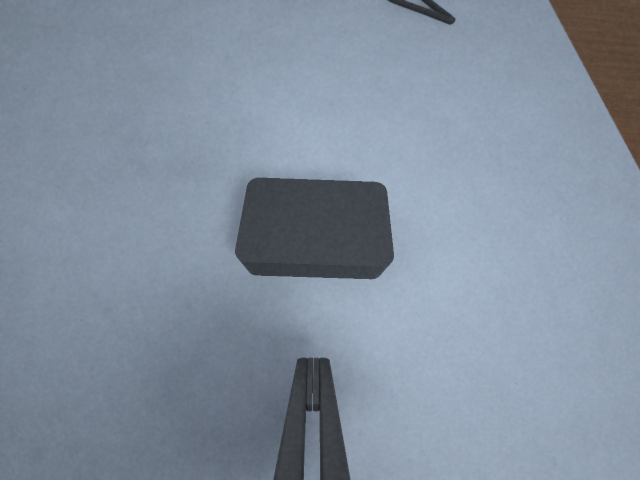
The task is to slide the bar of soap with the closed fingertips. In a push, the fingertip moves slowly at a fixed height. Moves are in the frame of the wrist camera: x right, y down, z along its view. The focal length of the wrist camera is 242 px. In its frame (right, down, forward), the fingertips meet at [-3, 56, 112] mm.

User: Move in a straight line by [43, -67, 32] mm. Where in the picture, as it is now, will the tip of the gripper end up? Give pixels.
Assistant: [387, 220]

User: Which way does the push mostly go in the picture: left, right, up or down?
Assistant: up

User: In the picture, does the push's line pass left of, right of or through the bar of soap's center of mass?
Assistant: Right of it

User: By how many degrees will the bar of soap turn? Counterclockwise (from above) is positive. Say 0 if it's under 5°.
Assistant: 32

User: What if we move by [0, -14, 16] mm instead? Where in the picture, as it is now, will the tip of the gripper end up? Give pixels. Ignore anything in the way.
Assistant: [314, 318]

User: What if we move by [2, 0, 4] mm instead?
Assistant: [318, 356]
